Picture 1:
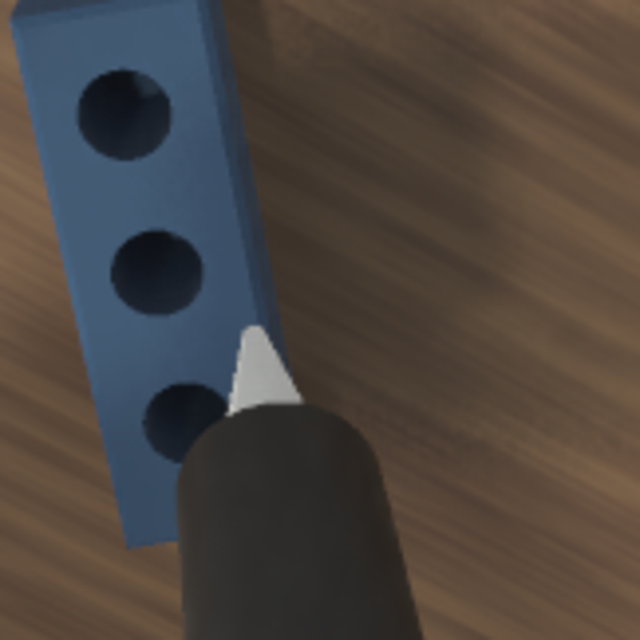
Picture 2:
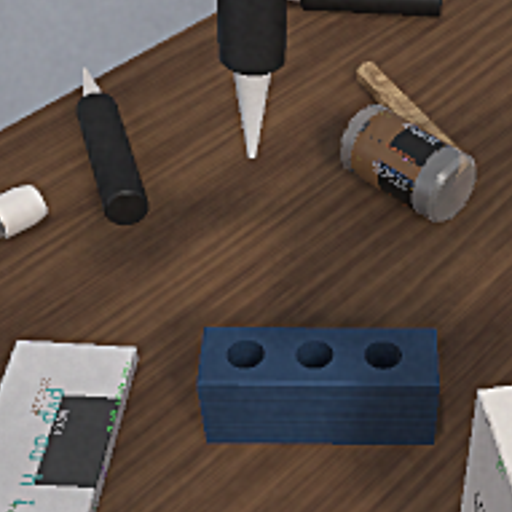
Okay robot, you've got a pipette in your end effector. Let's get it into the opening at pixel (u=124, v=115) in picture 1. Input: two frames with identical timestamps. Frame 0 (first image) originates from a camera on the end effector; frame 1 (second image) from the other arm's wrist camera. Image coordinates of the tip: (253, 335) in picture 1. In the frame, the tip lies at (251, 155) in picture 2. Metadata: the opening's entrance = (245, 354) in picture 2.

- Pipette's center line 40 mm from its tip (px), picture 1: (290, 563)
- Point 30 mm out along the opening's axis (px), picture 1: (108, 193)
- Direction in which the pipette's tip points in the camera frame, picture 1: [-0.07, -0.39, 0.92]
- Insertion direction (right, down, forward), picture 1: [0.00, -0.33, 0.94]
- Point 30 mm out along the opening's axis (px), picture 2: (237, 284)
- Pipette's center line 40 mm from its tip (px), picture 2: (252, 17)
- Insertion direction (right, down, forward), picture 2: [-0.04, 0.63, 0.77]
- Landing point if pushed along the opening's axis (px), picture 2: (266, 319)
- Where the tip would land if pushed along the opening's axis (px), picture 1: (252, 137)
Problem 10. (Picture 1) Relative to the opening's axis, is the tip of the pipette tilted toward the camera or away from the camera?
Toward
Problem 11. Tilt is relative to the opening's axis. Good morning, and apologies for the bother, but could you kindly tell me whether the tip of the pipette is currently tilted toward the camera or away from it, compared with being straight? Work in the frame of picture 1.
Toward
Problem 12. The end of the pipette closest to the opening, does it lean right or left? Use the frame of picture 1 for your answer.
It leans left.
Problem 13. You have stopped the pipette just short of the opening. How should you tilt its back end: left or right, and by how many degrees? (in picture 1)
Left, 4°
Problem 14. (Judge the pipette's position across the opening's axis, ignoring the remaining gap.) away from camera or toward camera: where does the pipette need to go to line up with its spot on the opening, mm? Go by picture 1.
toward camera, 1.2 mm
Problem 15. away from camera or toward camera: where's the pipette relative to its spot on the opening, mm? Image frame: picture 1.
away from camera, 1.2 mm
